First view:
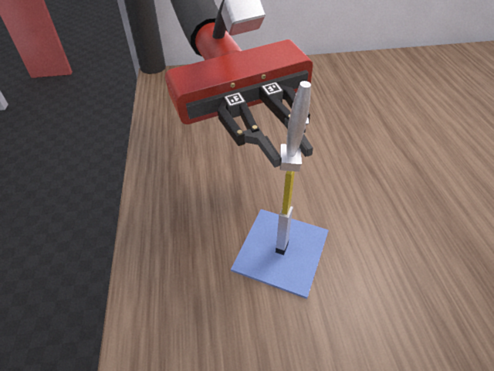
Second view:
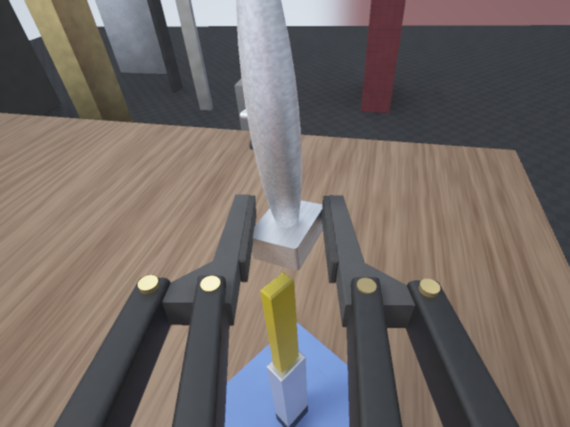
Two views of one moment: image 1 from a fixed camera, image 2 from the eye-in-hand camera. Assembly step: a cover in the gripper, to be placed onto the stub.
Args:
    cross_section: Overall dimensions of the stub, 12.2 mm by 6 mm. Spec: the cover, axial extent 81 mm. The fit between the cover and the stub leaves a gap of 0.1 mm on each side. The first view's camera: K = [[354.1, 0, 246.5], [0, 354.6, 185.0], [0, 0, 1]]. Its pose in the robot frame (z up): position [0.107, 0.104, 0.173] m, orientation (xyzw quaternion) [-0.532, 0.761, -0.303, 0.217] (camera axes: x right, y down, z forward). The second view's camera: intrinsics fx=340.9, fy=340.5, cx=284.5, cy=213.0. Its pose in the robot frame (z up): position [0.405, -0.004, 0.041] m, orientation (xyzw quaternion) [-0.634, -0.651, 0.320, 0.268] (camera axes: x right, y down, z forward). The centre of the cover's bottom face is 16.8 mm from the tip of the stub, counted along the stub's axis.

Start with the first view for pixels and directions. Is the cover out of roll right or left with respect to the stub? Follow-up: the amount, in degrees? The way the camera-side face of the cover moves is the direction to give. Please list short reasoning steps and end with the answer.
Across its lower end, its midline runs from (279, 161) to (299, 162)
Matched to the stub, that would run from (280, 158) to (298, 164)
So it's rolled about 20° right
So: 20° right
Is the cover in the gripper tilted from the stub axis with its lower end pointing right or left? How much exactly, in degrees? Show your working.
Lower end at (289, 161)
50 mm back along its center line: (298, 117)
If it were straight, that would be at (294, 116)
The difference has a component of 4.6 px right
At about 1.25 px/mm, that's 4.6 / 1.25 = 3.7 mm
Its top leans asin(3.7 / 50) = 4° that way, so its lower end points left
So: 4° left
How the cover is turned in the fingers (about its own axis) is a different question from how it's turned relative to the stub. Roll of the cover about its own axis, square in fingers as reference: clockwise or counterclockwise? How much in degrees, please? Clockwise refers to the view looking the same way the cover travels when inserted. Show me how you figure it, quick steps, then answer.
Across its lower end, its midline runs from (279, 161) to (299, 162)
Square in the fingers, that would run from (280, 164) to (297, 159)
So it's rolled about 25° clockwise
So: 25° clockwise
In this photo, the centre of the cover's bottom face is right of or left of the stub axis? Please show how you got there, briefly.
Lower end at (289, 161), stub at (290, 169)
Gap along the axis ≈ 16.8 mm
Pushed straight on, it lands at (287, 174)
Its miss has a component of 2.0 px left
Scale that way ≈ 1.06 px/mm
Offset = 2.0 / 1.06 = 1.9 mm
So: left
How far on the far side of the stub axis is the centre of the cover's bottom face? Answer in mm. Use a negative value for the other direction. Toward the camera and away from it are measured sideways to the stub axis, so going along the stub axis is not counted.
-7.6
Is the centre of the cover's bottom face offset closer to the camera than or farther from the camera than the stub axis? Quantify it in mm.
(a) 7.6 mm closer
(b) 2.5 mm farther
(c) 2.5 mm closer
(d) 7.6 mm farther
a
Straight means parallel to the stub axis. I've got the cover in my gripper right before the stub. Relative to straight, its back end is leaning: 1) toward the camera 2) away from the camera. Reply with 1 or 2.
1
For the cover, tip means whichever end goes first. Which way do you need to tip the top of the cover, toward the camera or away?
away
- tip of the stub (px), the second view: (277, 284)
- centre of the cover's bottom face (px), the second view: (289, 242)
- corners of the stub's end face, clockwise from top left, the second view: (262, 289), (283, 273), (291, 279), (270, 296)
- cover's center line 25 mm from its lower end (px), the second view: (282, 183)
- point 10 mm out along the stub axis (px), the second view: (275, 266)
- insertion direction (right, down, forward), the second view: [0.06, 0.76, 0.65]
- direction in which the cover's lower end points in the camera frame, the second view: [0.11, 0.79, 0.60]
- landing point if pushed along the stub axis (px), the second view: (291, 272)
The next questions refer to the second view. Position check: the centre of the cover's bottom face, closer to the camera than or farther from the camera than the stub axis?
farther
